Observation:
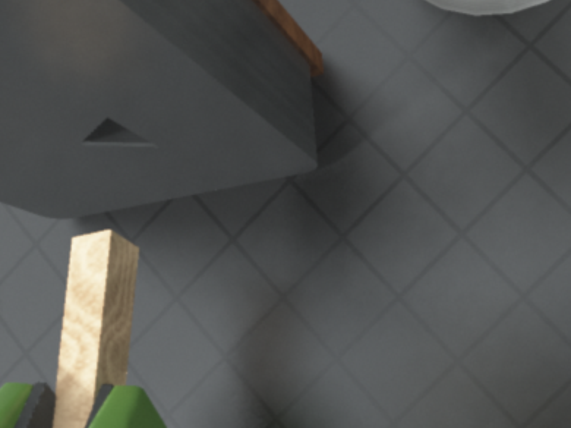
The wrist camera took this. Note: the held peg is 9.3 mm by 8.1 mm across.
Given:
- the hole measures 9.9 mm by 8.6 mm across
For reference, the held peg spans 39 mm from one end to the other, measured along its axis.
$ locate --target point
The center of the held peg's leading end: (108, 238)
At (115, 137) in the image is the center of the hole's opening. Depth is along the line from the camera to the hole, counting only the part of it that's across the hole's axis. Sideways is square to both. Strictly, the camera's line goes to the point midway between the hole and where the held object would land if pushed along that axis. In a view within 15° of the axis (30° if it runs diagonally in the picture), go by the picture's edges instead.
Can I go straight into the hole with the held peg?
Not yet. Swing the held peg's back end 7° right, pivoting on its tip. Roll it 14° counterclockwise, as seen from its back end. Shift the held peg 1.6 mm right and 5.0 mm toward the camera. Then push it straight in.
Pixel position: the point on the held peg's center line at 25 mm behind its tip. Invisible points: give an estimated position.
(90, 401)
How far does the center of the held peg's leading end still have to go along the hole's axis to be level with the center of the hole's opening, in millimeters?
14.3 mm
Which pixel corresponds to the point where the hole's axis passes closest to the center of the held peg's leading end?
(119, 229)
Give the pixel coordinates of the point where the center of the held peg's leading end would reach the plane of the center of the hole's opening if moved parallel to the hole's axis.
(104, 149)
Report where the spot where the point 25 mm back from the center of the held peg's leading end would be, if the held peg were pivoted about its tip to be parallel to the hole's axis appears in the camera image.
(115, 401)
